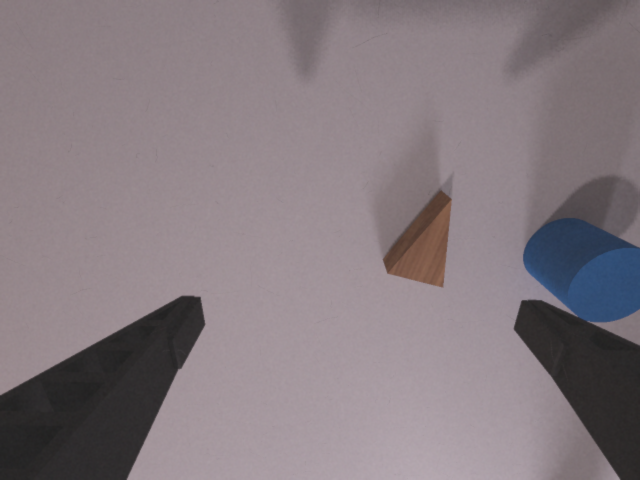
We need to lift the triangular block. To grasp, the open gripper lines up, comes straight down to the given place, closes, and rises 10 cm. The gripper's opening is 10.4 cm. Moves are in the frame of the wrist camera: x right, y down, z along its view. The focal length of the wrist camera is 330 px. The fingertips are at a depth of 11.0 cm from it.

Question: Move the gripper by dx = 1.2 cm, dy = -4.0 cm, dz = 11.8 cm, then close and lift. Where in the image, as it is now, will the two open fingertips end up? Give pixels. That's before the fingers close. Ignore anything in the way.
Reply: (280, 216) and (431, 217)

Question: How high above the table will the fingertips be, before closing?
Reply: 0.3 cm

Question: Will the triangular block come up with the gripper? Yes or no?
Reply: No

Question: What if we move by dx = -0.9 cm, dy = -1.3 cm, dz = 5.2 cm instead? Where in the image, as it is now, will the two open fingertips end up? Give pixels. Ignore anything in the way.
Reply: (223, 262) and (434, 263)

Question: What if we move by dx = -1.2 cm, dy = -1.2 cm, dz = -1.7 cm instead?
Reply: (138, 280) and (508, 284)
